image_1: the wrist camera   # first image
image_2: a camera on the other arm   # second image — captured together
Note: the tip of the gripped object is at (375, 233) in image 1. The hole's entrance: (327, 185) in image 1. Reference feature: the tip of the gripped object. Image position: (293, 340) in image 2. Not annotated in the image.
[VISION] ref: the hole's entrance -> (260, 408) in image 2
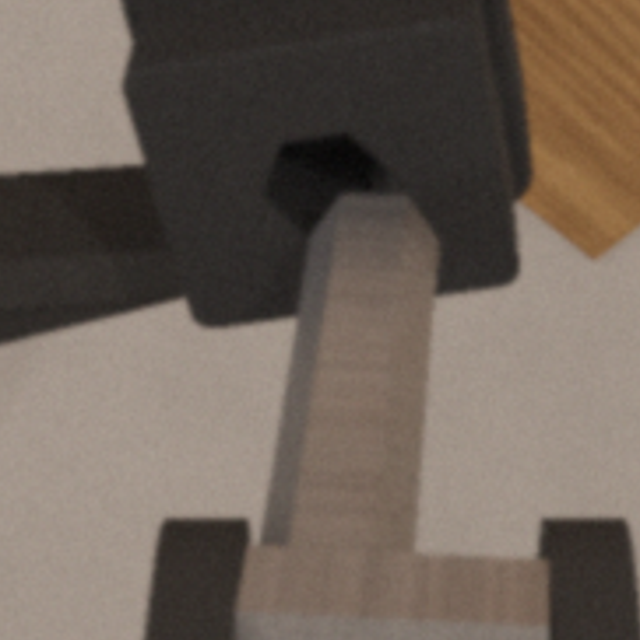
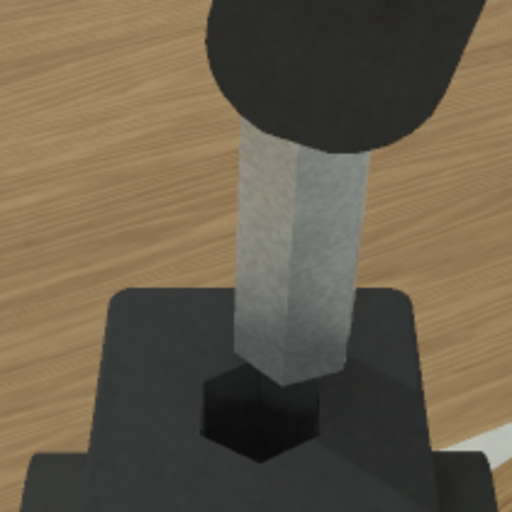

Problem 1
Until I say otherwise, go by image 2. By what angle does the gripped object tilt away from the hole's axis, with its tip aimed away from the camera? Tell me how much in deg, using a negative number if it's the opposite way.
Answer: 4.0

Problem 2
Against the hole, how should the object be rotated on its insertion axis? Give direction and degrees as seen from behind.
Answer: Anticlockwise 10.8°

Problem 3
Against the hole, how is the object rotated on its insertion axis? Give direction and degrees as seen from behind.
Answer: Clockwise 10.8°

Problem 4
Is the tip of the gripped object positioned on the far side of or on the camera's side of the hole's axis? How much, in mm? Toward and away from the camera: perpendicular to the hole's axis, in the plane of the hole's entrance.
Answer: 2.8 mm to the far side

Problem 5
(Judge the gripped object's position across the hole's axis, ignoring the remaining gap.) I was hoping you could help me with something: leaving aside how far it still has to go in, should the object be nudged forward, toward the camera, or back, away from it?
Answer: forward

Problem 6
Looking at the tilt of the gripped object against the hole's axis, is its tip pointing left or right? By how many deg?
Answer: 1.7° left

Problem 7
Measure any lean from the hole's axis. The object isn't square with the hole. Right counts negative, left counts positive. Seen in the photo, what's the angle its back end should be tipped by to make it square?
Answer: 1.7°

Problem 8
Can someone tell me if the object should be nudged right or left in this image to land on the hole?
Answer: It should be nudged left.

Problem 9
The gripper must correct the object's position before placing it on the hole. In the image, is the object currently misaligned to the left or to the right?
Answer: To the right
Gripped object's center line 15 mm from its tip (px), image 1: (354, 405)
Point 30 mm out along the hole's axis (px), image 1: (304, 540)
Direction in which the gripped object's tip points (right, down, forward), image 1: [0.05, -0.52, 0.85]
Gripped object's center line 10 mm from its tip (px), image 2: (301, 230)
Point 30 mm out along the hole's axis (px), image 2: (262, 1)
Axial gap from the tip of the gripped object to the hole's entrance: 3.1 mm
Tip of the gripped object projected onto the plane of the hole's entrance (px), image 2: (292, 374)
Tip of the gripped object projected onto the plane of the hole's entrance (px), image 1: (376, 204)
